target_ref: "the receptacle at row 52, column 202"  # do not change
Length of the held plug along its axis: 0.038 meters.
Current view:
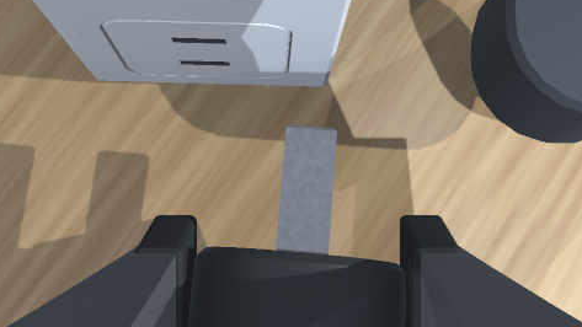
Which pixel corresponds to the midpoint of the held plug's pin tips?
(311, 135)
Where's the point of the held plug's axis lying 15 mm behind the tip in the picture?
(301, 254)
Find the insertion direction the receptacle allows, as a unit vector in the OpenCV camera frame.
[0.02, -0.94, 0.33]
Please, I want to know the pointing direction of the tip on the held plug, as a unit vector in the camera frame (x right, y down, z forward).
[0.08, -0.94, 0.34]
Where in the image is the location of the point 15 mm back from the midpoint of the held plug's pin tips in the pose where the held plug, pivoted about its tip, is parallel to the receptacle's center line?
(309, 254)
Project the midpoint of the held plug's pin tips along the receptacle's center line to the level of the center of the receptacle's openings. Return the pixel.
(312, 45)
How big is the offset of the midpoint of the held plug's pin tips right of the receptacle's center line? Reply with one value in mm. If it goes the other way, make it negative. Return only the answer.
15.3
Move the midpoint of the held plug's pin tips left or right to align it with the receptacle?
left
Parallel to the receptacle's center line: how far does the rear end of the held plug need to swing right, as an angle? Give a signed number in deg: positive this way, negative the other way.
3.6
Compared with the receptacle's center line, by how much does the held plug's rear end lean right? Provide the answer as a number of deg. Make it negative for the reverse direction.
-3.6
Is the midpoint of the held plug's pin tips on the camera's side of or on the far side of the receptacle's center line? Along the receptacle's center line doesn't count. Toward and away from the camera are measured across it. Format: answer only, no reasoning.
camera's side
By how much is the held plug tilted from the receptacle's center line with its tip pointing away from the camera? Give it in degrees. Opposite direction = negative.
0.2
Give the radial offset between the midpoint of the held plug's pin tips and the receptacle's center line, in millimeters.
16.5 mm
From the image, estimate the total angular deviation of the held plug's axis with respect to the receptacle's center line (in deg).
3.6 degrees
